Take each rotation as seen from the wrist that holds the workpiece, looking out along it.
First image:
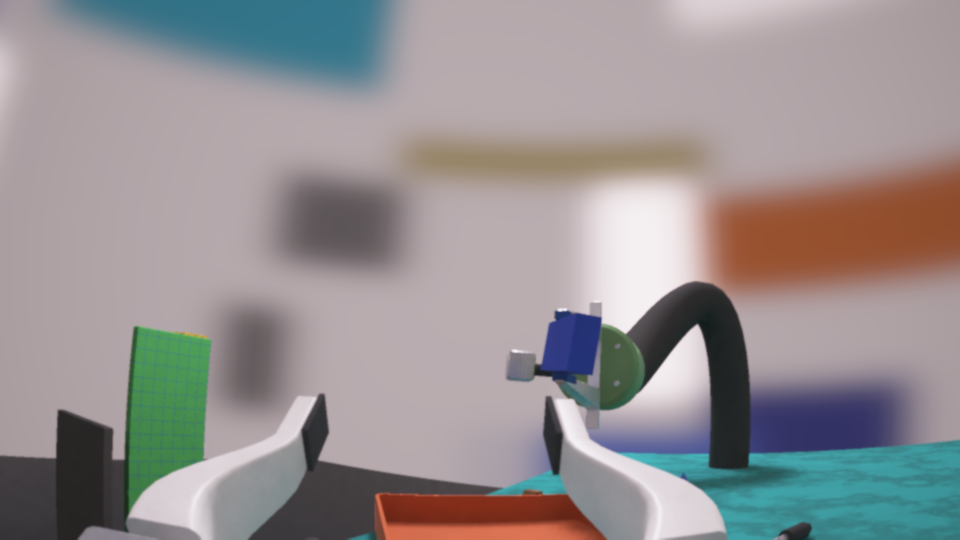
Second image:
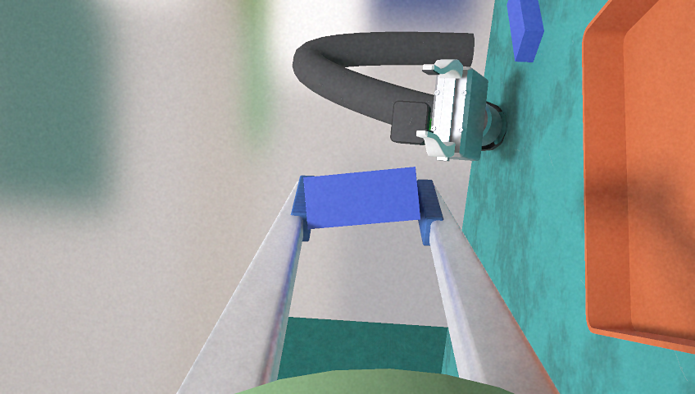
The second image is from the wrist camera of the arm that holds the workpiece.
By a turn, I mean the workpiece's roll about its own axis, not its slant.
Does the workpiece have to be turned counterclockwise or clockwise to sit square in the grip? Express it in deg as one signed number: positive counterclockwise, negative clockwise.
-7.1
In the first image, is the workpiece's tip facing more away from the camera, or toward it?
toward
